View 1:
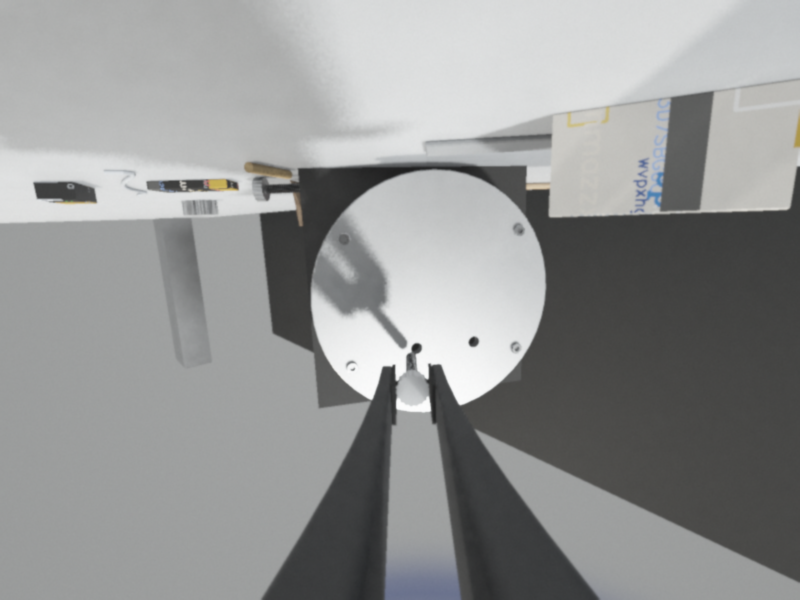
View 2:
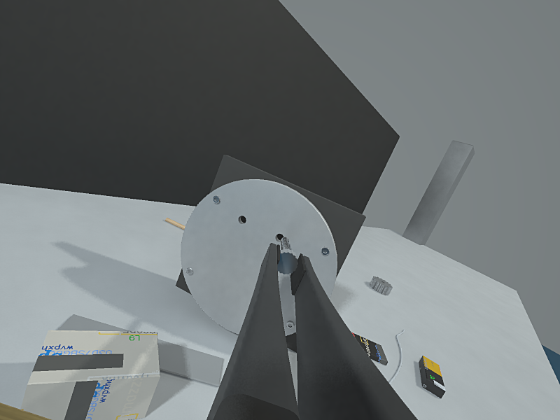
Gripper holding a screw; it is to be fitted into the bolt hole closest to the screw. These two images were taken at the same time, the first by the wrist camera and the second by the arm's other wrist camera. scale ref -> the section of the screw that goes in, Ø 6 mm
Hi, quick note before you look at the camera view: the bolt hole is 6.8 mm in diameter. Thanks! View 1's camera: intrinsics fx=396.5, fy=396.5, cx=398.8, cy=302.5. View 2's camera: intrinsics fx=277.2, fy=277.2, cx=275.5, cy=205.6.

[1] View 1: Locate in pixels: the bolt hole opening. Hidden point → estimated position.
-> (416, 348)

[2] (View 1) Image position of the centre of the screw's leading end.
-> (411, 357)

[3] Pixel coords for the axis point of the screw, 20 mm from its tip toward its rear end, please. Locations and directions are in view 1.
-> (411, 371)

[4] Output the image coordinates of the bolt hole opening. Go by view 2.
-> (279, 237)

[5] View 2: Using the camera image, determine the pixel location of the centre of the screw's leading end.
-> (284, 240)

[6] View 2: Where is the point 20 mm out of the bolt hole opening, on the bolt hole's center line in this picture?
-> (273, 243)

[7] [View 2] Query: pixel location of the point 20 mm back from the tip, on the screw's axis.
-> (285, 250)

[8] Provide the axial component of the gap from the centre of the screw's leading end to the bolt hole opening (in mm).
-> 7.1

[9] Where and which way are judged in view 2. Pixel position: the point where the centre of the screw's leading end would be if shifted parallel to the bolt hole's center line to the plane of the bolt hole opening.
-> (286, 238)

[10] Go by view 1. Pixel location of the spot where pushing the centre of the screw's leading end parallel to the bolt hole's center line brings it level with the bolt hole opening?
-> (407, 352)

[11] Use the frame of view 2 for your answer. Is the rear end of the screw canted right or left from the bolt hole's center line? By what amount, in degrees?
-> 12.6 deg right

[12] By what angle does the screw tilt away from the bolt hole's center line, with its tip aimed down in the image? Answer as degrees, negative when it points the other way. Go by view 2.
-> -5.9

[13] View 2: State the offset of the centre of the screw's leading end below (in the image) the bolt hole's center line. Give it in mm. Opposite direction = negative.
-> +0.2

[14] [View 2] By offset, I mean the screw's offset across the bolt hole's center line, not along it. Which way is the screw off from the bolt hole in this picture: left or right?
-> right

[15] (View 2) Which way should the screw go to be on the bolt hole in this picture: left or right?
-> left

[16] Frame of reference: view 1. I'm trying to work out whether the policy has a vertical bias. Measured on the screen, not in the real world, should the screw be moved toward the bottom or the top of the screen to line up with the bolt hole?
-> Top

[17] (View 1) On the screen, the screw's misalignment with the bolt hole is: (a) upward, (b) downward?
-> (b) downward

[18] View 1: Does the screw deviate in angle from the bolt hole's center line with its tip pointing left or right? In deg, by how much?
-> 13.9 deg right

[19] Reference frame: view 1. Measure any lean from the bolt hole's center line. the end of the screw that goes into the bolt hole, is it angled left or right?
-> right
